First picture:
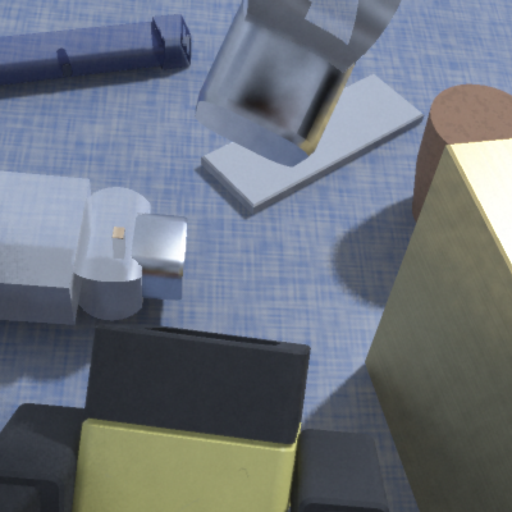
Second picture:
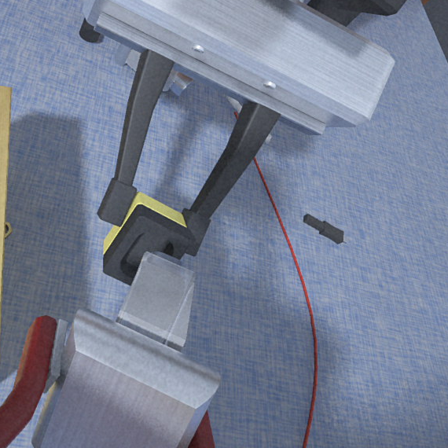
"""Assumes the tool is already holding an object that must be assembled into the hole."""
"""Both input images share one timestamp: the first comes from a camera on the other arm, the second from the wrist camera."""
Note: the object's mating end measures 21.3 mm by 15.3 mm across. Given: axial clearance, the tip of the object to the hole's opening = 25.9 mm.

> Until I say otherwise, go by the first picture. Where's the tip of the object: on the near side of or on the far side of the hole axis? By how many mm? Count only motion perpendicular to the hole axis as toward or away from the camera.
Near side, 8.5 mm
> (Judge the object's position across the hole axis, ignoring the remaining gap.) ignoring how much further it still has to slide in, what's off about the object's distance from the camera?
it's too close
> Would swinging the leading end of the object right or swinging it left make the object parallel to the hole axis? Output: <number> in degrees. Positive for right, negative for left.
17
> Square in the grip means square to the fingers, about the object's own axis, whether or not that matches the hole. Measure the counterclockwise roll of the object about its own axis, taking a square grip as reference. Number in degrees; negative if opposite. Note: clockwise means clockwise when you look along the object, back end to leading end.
12
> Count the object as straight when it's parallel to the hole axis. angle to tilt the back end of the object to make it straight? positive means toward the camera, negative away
-2°
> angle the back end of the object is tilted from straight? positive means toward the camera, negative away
+2°
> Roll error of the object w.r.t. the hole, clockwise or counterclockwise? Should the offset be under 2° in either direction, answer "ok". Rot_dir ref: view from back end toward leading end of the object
Counterclockwise
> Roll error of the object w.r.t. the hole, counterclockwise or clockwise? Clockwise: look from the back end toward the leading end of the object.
Counterclockwise
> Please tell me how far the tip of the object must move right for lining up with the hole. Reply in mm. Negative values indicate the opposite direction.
-0.9
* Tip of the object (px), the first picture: [249, 136]
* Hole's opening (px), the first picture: [216, 336]
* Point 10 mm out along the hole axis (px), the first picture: [226, 263]
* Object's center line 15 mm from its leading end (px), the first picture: [299, 29]
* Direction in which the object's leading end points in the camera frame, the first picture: [-0.42, 0.91, 0.00]
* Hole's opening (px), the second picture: [146, 257]
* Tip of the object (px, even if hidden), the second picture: [160, 280]
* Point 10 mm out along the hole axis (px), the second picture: [148, 272]
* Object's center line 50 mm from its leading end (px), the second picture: [128, 380]
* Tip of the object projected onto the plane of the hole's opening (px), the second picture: [153, 240]
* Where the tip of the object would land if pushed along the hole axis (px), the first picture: [222, 338]
